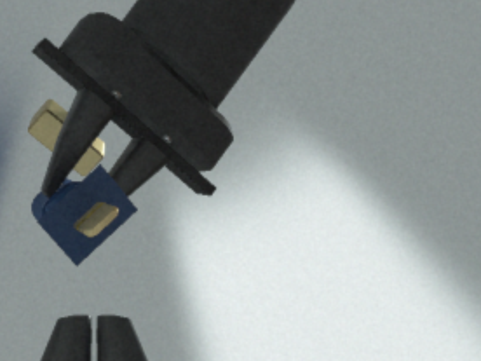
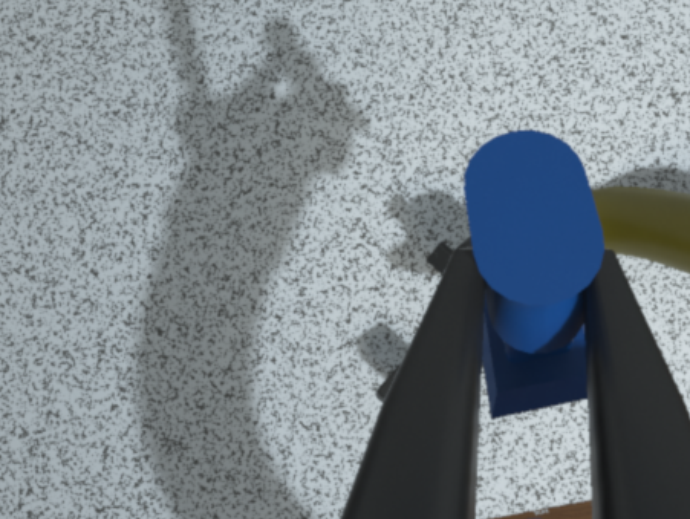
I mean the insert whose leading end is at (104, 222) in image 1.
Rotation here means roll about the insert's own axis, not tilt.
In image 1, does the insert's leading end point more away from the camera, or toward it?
toward

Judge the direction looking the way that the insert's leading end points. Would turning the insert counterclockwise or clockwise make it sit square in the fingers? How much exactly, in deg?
clockwise, 11 degrees

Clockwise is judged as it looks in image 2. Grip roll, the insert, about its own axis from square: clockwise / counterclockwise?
counterclockwise

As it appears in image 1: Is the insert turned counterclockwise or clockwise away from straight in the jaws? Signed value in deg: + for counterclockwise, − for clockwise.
-11
